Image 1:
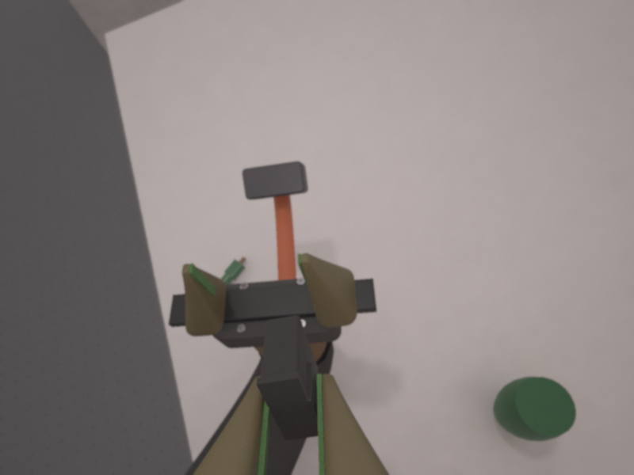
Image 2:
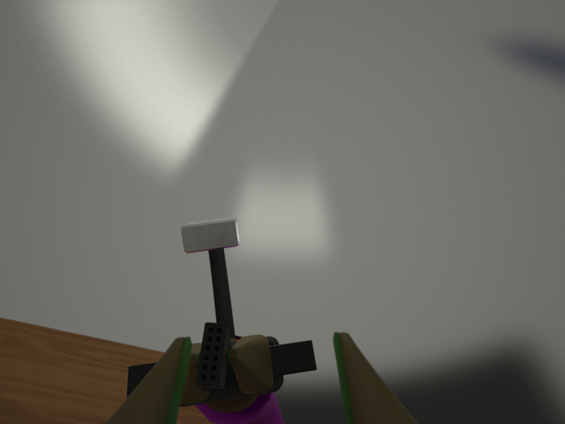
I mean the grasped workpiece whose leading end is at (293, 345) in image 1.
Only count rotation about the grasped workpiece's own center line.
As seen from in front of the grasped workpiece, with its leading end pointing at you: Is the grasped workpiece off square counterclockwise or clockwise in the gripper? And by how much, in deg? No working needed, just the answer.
Clockwise, 11°
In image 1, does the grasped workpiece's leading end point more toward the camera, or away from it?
Away
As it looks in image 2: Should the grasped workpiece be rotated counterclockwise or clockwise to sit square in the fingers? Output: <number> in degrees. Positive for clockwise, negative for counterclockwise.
-11
